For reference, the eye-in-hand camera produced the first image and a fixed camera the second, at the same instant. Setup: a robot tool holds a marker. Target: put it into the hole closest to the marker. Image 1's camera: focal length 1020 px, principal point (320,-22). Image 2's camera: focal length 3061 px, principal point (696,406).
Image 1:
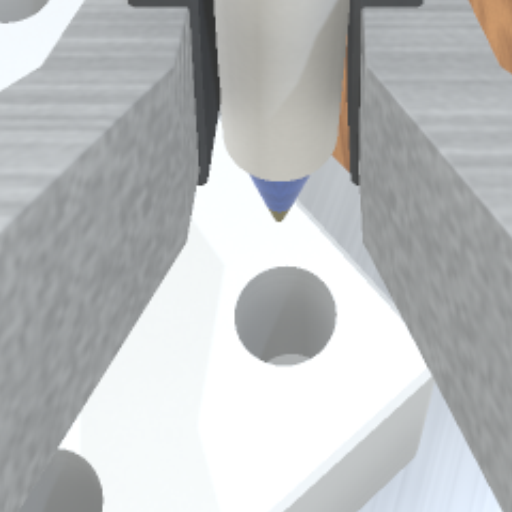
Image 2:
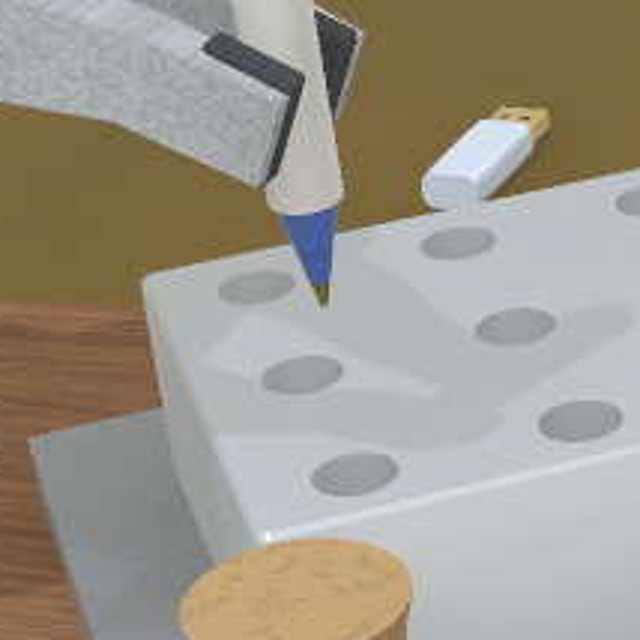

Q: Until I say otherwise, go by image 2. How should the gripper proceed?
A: It's lined up and straight, so guide it straight in.
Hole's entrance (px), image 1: (285,314)
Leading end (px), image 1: (279,217)
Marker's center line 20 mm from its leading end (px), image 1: (280,121)
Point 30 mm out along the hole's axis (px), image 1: (278,209)
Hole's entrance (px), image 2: (354,474)
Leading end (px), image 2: (324,304)
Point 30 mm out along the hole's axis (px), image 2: (328,303)
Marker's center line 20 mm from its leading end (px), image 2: (303,187)
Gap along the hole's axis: 29.6 mm
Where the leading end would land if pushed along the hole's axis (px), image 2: (350,473)
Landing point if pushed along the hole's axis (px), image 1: (285,320)
